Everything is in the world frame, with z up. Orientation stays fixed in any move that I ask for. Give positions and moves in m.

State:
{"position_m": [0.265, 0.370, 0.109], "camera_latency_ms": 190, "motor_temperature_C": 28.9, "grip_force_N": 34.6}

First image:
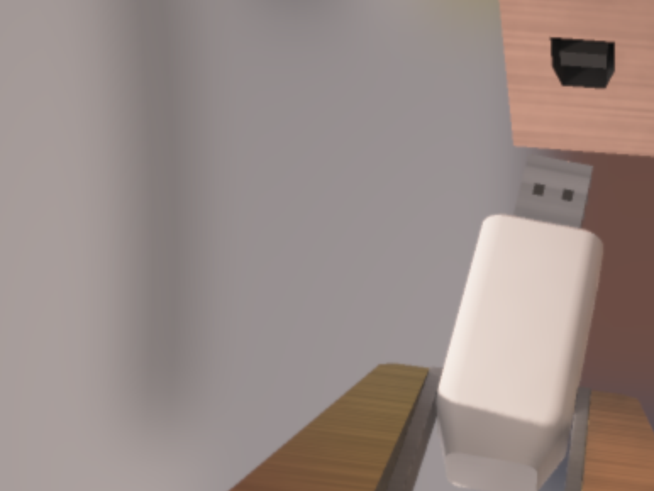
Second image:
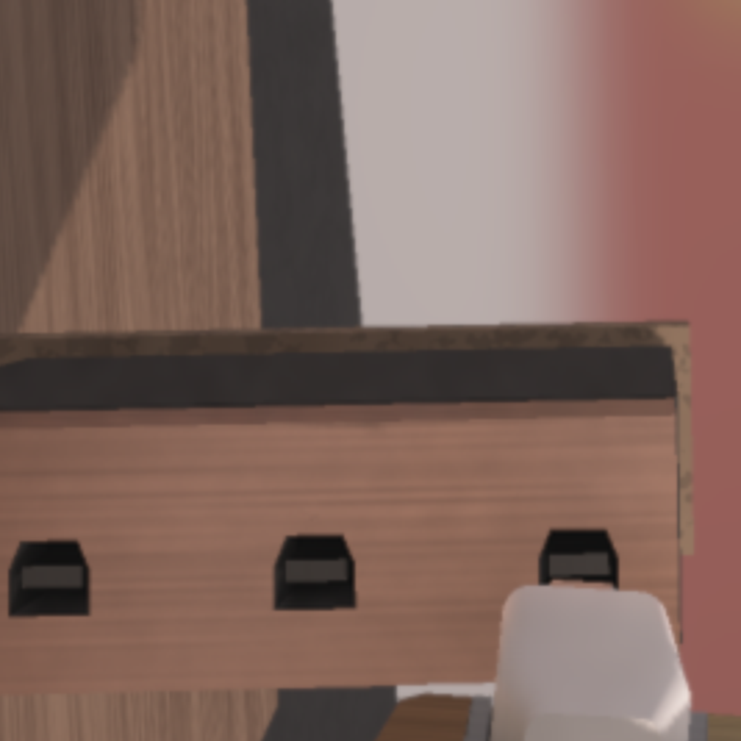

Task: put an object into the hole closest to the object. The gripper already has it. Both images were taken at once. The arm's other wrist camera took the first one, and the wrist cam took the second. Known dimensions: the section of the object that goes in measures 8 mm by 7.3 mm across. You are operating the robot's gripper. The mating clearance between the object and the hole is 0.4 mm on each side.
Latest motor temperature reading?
28.9 C
